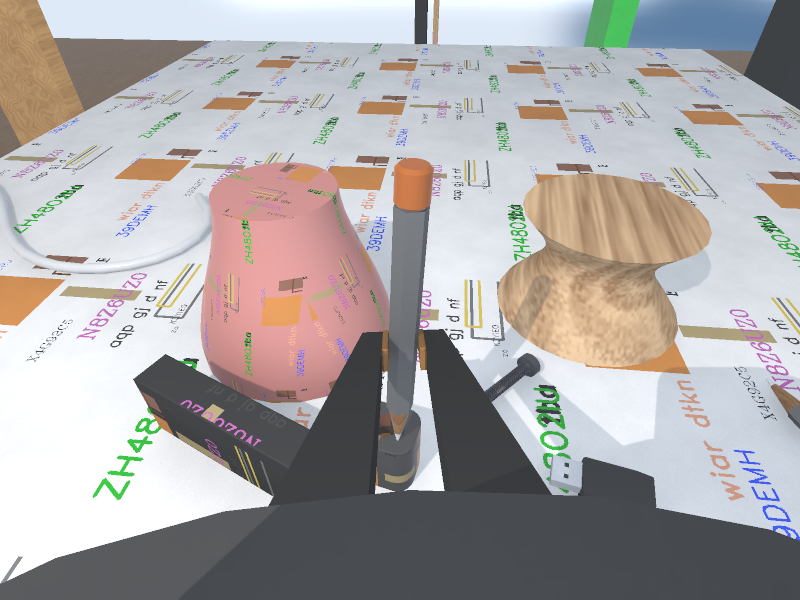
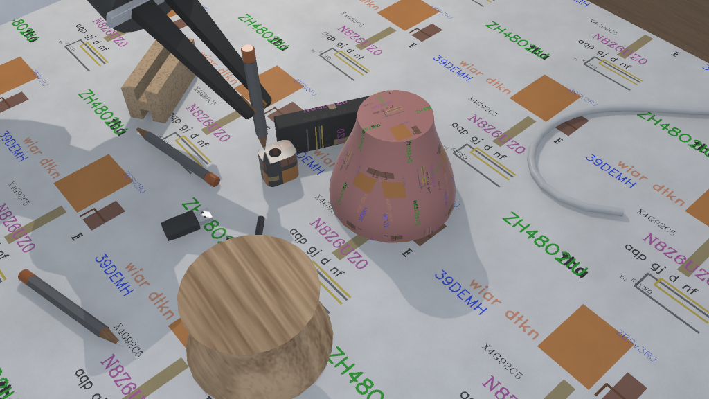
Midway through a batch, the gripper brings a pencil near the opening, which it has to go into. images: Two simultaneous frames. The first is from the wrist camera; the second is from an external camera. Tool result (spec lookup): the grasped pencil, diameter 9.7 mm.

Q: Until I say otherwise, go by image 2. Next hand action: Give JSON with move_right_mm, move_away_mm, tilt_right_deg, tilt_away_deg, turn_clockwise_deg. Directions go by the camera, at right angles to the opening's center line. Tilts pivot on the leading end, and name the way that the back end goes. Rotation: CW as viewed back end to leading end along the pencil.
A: {"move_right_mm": 8.2, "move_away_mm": -3.1, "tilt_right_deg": 1, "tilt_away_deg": 4, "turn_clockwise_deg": 0}
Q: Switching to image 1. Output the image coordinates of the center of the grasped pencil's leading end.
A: (397, 439)
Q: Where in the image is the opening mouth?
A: (385, 425)
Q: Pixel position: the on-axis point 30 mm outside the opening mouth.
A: (383, 374)
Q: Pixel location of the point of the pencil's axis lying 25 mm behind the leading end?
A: (400, 395)
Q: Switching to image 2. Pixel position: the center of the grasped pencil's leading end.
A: (264, 150)
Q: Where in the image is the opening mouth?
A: (275, 152)
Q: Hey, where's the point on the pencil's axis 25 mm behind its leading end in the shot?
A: (261, 129)
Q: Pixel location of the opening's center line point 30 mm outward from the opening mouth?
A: (271, 126)
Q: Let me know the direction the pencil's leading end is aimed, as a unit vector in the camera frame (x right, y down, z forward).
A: [0.01, 0.61, 0.80]
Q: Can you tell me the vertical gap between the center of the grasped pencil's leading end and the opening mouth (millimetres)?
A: 1
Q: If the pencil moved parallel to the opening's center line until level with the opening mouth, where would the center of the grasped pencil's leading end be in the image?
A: (264, 151)
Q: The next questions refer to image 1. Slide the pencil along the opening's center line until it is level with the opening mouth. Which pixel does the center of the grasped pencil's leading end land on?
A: (397, 441)
